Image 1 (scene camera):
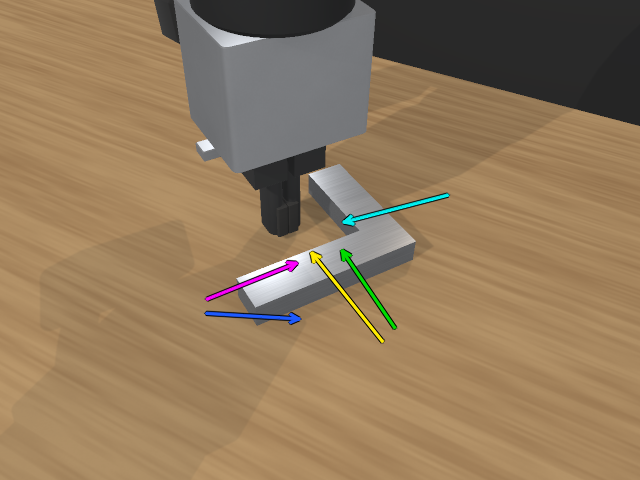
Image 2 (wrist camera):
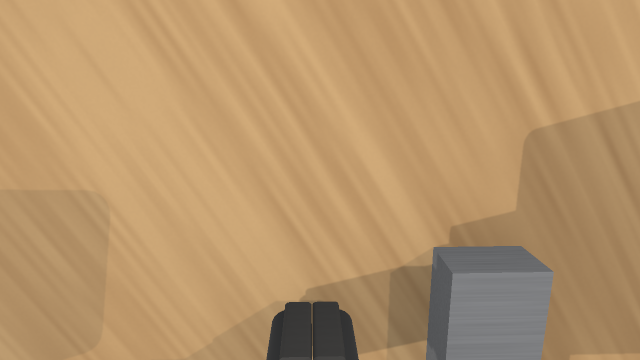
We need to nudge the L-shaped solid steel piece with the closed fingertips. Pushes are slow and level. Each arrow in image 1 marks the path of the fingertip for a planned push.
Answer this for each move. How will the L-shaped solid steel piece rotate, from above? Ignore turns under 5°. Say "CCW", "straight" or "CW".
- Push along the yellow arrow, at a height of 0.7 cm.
CW
